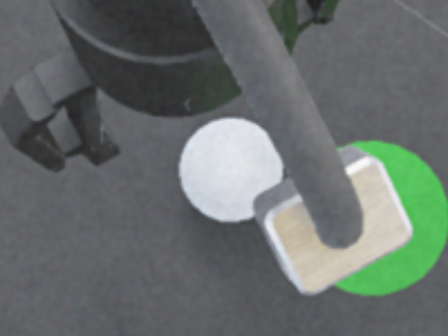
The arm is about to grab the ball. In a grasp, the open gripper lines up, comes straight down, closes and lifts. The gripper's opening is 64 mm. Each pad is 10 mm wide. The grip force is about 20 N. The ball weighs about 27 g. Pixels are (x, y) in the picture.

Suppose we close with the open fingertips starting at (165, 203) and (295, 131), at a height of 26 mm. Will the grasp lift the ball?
Yes.
